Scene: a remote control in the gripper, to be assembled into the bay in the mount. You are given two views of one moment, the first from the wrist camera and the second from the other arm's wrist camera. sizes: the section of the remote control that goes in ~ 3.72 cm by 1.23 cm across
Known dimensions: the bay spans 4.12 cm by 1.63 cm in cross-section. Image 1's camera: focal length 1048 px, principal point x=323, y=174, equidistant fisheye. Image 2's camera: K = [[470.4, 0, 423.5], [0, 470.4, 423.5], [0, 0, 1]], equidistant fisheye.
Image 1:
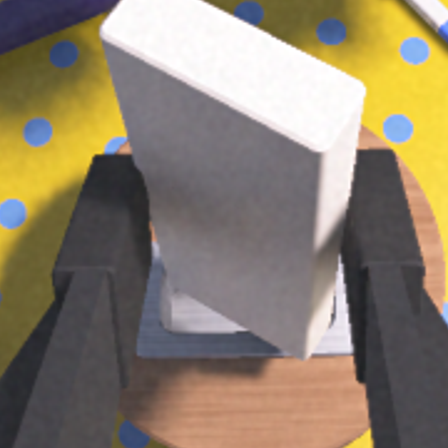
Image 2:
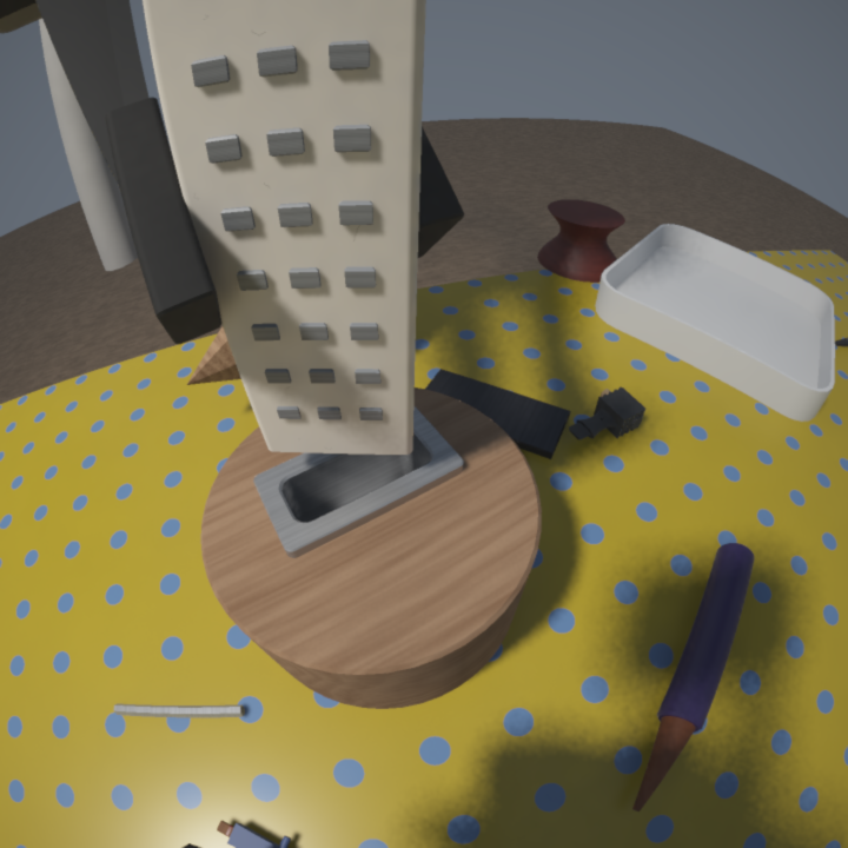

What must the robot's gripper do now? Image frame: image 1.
Swing the remote control's rear end 8° down in the image, pivoting on its leading end. Roll it 32° counterclockwise, as seen from its rear end. Move the remote control 0.33 cm up in the image. Then slide it straight in.
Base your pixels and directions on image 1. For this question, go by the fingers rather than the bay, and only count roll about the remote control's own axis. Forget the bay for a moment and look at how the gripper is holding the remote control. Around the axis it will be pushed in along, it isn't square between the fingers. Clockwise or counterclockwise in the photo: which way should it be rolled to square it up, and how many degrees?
counterclockwise, 32 degrees
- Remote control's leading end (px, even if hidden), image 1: x=248, y=301
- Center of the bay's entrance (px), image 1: x=246, y=297
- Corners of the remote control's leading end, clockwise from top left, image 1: x=195, y=244, x=329, y=320, x=304, y=360, x=169, y=282
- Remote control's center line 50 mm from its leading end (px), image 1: x=241, y=214
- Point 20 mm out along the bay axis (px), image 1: x=242, y=279
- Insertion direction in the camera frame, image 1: [-0.04, 0.30, 0.95]
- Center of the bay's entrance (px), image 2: x=355, y=470
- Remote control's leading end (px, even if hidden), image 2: x=340, y=435
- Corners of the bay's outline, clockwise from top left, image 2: x=277, y=482, x=405, y=422, x=436, y=457, x=299, y=525
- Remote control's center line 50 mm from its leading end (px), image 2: x=313, y=271
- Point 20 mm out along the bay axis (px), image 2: x=344, y=418
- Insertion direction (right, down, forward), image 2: [0.03, 0.69, 0.72]
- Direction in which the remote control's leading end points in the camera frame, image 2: [-0.03, 0.61, 0.80]
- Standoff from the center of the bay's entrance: 1.17 cm
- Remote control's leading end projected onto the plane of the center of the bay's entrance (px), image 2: x=347, y=463
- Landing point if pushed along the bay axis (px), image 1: x=250, y=310
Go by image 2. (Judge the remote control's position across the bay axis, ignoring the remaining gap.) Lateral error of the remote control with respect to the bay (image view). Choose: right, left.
Left
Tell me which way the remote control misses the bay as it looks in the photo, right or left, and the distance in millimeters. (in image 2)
Left, 1.8 millimeters
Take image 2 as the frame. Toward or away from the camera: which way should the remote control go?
Toward the camera
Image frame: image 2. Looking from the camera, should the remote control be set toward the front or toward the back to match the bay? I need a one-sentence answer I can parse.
It should be set toward the front.
